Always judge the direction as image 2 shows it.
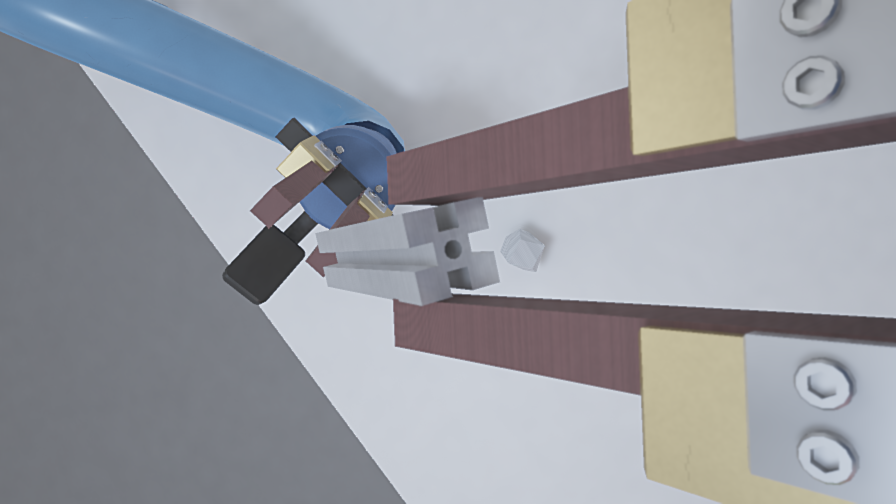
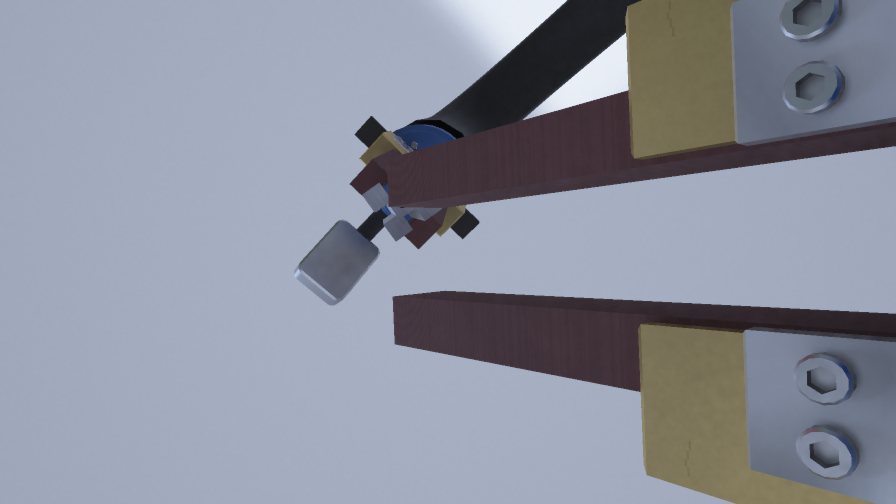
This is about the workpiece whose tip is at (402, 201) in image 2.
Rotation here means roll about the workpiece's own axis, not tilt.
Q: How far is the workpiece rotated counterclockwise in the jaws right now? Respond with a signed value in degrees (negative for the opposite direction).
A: -11

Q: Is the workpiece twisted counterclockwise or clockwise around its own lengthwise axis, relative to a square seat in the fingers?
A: Clockwise

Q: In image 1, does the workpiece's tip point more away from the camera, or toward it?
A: Away
